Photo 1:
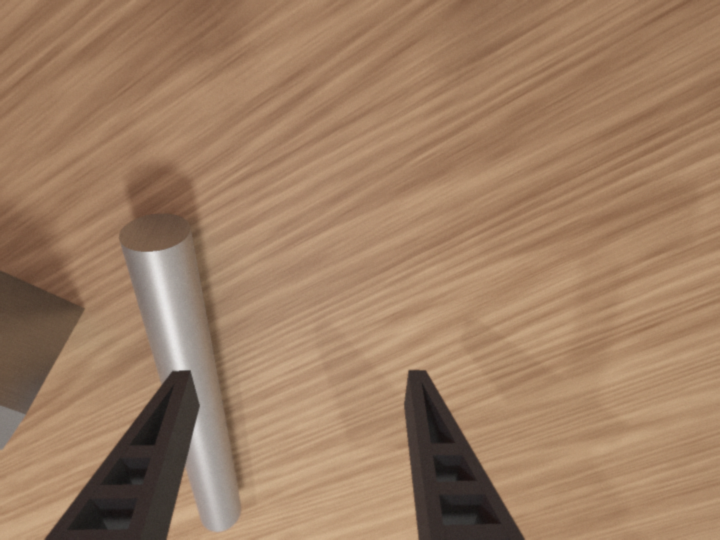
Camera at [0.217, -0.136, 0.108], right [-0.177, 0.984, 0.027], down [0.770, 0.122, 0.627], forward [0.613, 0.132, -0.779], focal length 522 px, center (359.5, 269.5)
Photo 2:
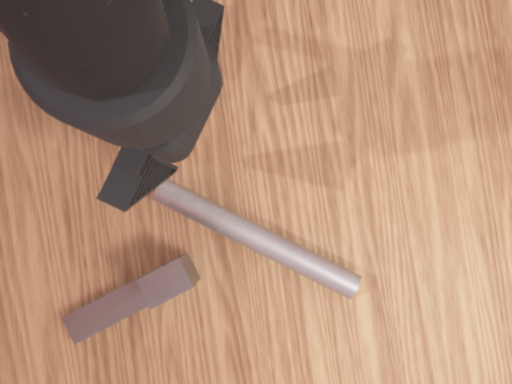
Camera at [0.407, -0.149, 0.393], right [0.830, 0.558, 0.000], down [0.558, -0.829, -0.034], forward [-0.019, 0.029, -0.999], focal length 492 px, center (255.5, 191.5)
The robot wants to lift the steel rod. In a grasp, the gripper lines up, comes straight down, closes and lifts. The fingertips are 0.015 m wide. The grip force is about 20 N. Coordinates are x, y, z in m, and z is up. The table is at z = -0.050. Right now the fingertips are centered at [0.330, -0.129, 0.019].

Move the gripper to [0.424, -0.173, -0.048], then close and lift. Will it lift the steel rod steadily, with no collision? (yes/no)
yes

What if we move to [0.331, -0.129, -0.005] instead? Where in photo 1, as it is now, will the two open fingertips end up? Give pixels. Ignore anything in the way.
[212, 327] and [397, 328]

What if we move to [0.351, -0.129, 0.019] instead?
[196, 434] and [389, 433]

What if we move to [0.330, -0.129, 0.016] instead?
[197, 379] and [404, 379]
